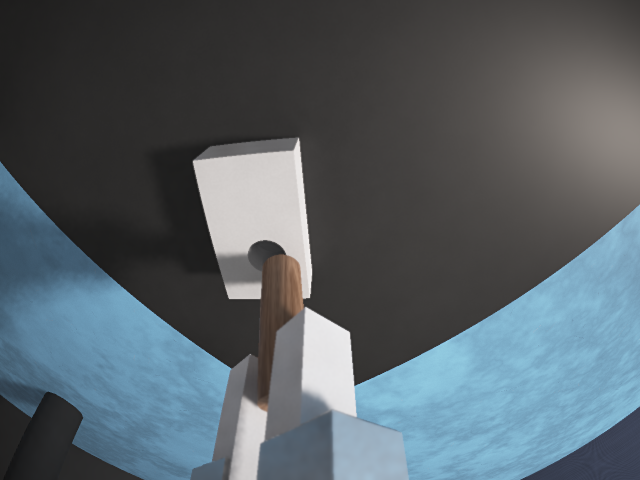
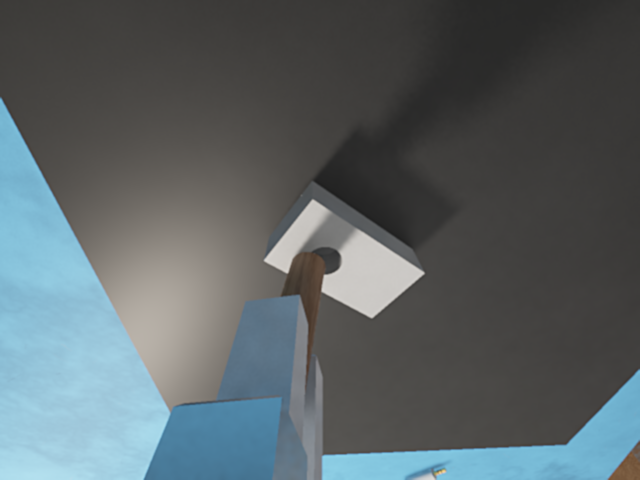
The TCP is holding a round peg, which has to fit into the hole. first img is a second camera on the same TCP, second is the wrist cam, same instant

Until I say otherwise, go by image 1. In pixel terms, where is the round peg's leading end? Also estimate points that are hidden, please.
(281, 269)

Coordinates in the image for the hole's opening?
(267, 257)

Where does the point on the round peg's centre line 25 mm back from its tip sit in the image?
(282, 318)

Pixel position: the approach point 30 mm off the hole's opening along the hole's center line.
(252, 309)

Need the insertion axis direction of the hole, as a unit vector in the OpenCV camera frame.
[0.03, -0.52, 0.85]

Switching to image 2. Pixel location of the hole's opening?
(324, 261)

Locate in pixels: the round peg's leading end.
(308, 265)

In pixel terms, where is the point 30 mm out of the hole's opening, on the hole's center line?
(328, 313)

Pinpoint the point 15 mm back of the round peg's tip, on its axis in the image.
(302, 289)

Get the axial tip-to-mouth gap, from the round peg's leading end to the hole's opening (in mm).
1.3 mm

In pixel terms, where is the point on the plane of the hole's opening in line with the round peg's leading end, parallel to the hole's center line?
(308, 263)

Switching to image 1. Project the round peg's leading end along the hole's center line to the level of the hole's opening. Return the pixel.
(281, 267)

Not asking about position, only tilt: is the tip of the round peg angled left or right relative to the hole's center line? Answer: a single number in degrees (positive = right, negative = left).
-8

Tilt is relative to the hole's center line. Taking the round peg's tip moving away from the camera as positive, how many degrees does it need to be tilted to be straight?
3°

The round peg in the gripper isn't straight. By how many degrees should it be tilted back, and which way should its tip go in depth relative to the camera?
3°, tip away from the camera

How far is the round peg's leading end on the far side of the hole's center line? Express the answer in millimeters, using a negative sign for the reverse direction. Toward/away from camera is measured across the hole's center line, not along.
3.1

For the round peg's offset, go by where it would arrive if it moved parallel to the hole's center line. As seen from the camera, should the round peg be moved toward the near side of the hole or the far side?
near

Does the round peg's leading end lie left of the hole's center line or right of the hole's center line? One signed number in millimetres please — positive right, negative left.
6.7

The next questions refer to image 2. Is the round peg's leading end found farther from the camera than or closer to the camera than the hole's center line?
farther

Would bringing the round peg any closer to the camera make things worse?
No
